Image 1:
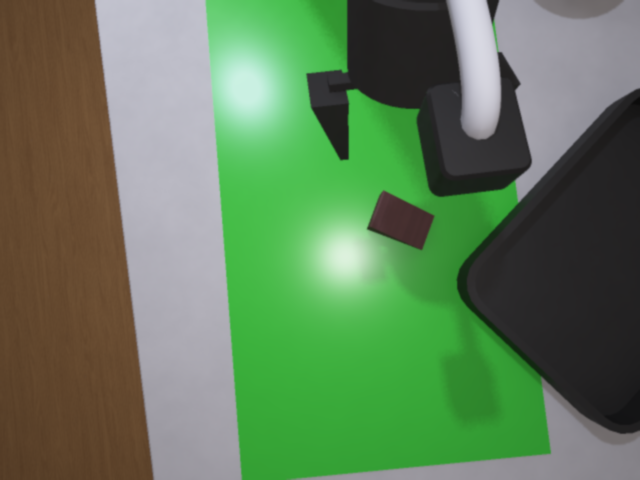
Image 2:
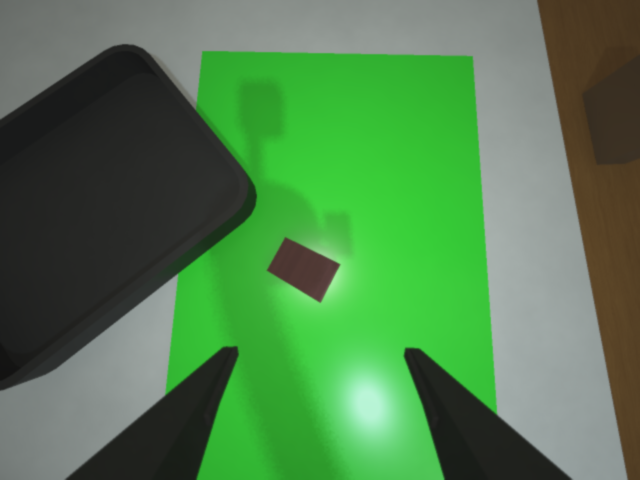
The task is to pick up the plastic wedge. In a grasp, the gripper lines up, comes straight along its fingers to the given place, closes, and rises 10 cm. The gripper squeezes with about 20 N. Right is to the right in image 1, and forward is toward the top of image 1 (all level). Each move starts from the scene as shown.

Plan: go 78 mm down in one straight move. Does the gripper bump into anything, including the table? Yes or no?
No

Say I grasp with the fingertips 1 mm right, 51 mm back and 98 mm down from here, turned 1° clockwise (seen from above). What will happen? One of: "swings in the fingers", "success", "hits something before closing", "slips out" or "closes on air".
slips out

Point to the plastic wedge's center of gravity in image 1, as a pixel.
[394, 218]
